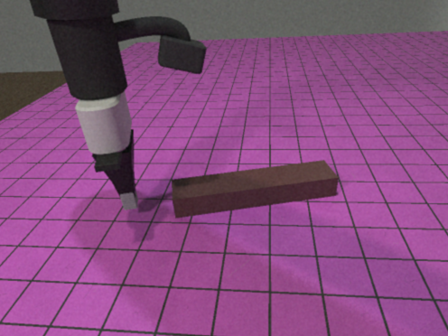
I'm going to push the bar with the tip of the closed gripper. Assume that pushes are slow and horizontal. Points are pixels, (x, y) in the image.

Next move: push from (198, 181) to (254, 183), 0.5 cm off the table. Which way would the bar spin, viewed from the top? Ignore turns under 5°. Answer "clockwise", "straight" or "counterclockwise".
straight
